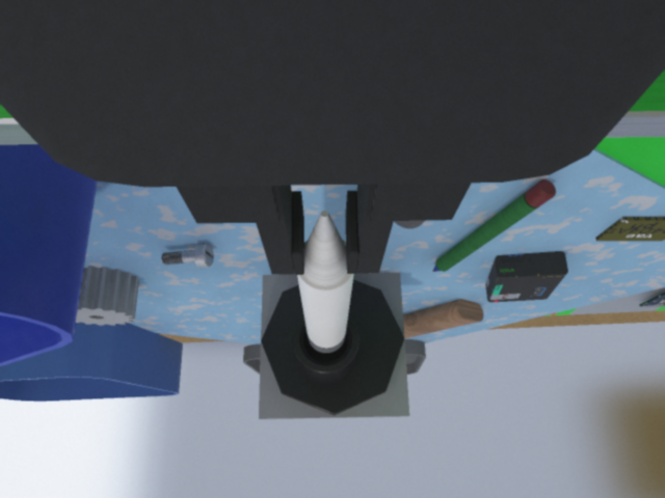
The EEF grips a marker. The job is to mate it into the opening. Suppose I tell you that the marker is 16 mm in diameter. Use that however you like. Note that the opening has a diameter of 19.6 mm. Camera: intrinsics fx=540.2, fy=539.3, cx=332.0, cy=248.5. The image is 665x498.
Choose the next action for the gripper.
Move the marker 1 mm down in the image. Then guide it straight in.
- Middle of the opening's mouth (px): [325, 338]
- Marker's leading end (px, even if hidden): [326, 334]
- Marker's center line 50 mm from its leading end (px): [326, 304]
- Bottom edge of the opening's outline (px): [325, 361]
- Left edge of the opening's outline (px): [303, 338]
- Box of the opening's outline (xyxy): [303, 316, 348, 361]
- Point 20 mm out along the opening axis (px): [325, 328]
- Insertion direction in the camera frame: [0.00, 0.36, 0.93]
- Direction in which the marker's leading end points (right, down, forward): [-0.01, 0.36, 0.93]
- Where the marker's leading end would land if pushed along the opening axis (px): [326, 335]
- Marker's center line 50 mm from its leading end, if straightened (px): [324, 304]
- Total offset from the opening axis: 1 mm
